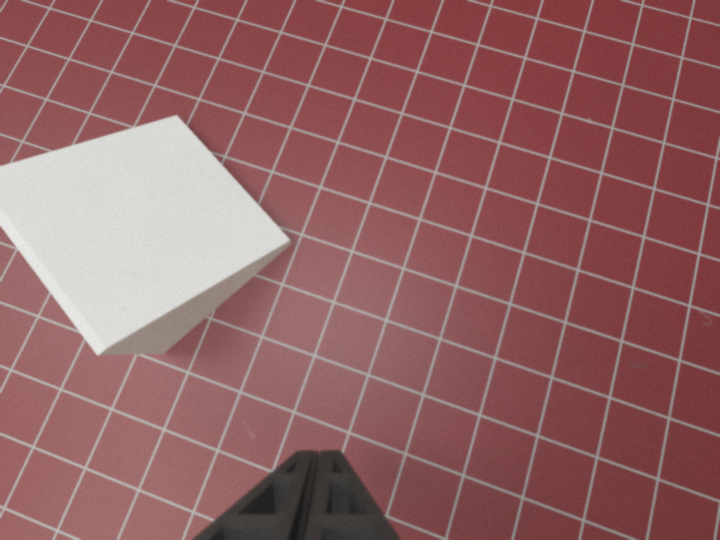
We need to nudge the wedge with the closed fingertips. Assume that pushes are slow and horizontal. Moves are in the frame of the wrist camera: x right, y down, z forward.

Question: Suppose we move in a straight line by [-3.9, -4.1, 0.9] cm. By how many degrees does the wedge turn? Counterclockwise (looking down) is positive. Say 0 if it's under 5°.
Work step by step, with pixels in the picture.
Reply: The push goes from [319, 467] to [152, 266].
In the picture, it goes mostly up.
The center of mass is at [137, 234]. Projected to the push's height, it's at [120, 226].
The push's line passes through the center of mass.
Pushing up, through the center of mass, slides it with almost no turn.
Answer: 0

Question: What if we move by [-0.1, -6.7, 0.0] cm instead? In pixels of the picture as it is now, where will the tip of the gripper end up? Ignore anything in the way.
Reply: [316, 140]
